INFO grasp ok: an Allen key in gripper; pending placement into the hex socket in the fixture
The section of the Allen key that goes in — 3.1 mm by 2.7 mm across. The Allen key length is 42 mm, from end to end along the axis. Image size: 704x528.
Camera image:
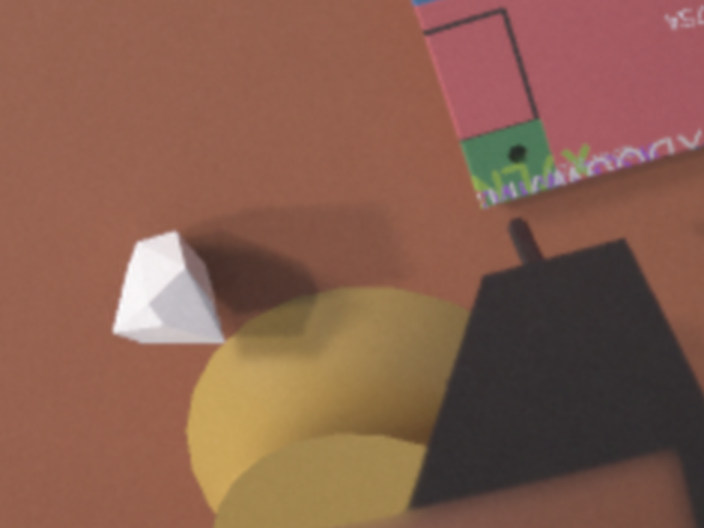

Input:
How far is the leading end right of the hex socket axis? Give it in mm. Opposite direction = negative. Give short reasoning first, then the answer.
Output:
Leading end at (517, 226), hex socket at (518, 154)
Gap along the axis ≈ 28.7 mm
Pushed straight in, it lands at (507, 158)
Its miss has a component of 11.0 px left
Scale that way ≈ 5.84 px/mm
Offset = 11.0 / 5.84 = 1.9 mm
=> -1.9
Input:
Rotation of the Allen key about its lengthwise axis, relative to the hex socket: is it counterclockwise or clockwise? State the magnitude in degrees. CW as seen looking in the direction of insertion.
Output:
Unclear from this view: probably between 24° clockwise and 18° counterclockwise. A closer look or another angle would help.
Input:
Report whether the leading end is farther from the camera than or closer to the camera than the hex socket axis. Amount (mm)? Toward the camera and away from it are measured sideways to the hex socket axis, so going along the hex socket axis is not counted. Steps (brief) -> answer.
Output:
Leading end at (517, 226), hex socket at (518, 154)
Gap along the axis ≈ 28.7 mm
Pushed straight in, it lands at (507, 158)
Its miss has a component of 2.7 px farther from the camera
Scale that way ≈ 5.48 px/mm
Offset = 2.7 / 5.48 = 0.5 mm
=> farther, 0.5 mm
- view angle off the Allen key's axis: 22°
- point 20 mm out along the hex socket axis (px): (526, 198)
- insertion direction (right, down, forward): [0.02, -0.47, 0.88]
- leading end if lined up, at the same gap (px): (529, 221)
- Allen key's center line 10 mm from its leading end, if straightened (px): (521, 255)
